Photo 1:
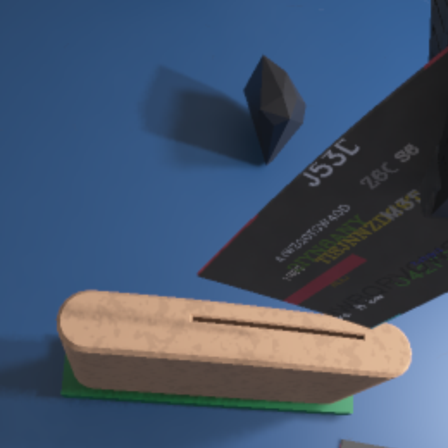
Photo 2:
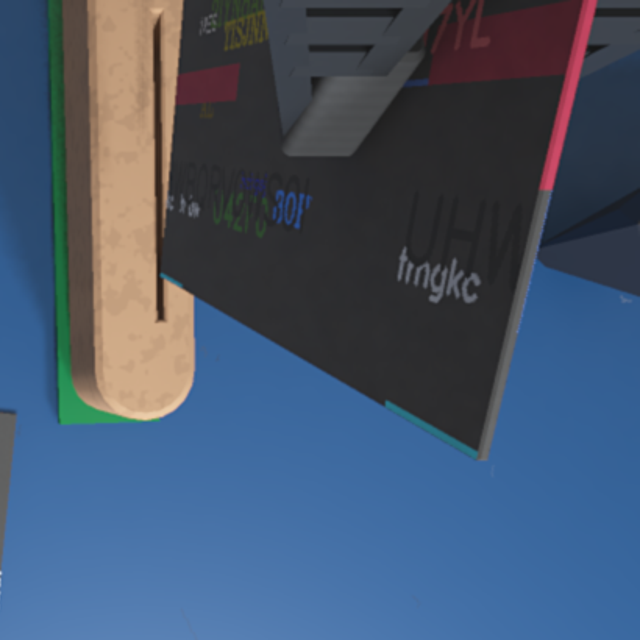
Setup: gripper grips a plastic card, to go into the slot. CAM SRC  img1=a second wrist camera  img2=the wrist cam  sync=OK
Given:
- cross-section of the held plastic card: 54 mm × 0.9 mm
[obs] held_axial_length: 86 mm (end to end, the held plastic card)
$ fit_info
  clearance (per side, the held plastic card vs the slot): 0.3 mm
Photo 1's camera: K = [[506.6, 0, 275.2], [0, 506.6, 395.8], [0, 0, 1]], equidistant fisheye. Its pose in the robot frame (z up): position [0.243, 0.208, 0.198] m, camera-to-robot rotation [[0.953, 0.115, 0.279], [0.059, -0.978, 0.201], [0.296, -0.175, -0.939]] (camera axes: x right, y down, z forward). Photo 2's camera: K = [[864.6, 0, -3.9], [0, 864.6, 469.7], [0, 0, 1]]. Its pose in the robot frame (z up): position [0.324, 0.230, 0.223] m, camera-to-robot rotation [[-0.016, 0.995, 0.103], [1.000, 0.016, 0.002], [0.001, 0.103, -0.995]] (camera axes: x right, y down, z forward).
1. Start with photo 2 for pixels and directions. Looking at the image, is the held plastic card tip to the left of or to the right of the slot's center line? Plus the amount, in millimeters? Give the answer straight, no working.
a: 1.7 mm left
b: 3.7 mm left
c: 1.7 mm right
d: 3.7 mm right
a
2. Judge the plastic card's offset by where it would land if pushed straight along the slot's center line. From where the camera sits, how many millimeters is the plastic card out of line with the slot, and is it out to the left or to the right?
1.7 mm, to the left
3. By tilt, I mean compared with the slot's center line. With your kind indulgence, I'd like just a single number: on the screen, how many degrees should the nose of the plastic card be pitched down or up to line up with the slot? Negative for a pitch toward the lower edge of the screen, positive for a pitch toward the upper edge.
-16°
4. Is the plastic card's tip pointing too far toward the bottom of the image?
No
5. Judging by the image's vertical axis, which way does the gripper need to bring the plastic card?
Down
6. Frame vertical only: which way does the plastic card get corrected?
Toward the bottom
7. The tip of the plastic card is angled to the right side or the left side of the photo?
It is angled to the left side.
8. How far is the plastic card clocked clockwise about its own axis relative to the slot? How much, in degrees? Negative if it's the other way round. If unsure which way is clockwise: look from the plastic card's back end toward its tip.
2
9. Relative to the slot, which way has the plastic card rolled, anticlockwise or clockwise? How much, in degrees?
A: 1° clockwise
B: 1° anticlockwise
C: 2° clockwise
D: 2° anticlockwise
C
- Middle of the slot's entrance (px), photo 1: (282, 327)
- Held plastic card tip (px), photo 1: (293, 303)
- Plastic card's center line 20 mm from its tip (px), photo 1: (344, 270)
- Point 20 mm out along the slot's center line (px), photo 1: (305, 304)
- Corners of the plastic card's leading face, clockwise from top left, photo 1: (202, 275), (367, 325), (367, 328), (201, 278)
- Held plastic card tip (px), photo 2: (177, 99)
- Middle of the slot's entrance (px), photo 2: (159, 168)
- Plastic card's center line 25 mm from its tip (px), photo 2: (234, 94)
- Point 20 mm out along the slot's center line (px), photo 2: (182, 137)
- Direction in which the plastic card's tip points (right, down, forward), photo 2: [-0.10, -0.37, 0.92]
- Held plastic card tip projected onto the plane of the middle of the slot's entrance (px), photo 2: (150, 141)
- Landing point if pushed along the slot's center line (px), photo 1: (267, 330)
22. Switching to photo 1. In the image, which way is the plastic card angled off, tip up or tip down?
Tip down
